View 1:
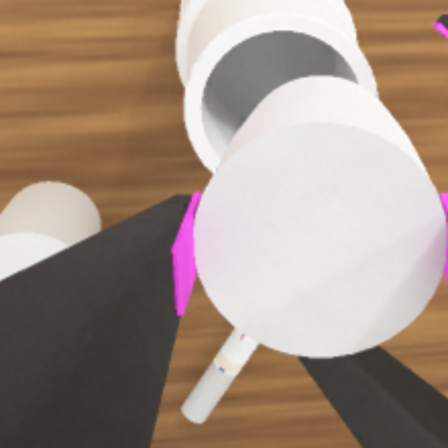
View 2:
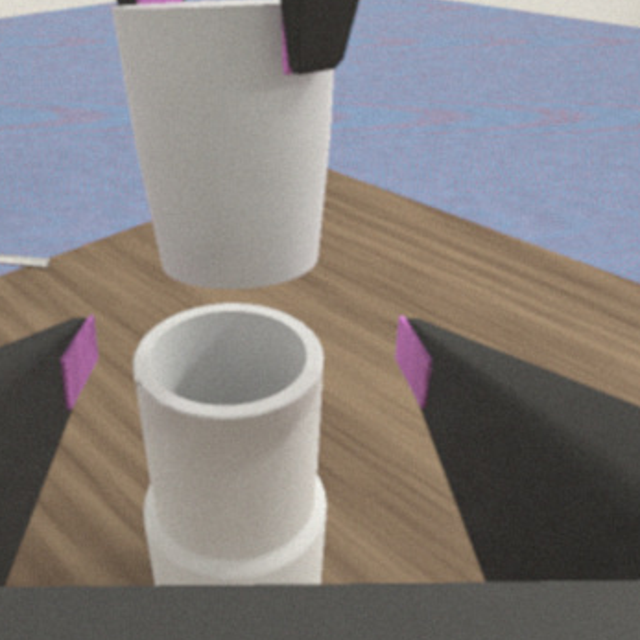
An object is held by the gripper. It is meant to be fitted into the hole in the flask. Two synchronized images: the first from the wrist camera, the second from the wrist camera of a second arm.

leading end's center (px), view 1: [321, 154]
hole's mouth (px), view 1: [282, 111]
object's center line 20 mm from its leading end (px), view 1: [321, 190]
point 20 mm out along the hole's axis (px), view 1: [291, 144]
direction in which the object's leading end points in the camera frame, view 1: [-0.03, -0.37, 0.93]
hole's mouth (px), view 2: [228, 353]
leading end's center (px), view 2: [239, 257]
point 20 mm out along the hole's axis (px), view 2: [224, 273]
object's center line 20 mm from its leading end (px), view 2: [233, 150]
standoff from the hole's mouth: 26 mm
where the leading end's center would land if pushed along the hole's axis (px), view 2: [243, 364]
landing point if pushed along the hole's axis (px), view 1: [306, 111]
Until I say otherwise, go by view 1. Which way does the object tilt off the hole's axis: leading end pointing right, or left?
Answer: right
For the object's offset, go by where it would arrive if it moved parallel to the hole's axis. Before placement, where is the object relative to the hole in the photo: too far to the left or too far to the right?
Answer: It's too far to the right.
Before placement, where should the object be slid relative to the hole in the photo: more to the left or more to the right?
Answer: It should be slid more to the left.
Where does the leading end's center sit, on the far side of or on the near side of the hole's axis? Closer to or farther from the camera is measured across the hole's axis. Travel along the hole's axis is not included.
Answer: far side
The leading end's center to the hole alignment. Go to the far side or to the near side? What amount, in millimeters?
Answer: 1 mm to the near side
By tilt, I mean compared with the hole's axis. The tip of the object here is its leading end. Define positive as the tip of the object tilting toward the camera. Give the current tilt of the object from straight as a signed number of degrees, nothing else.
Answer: -5
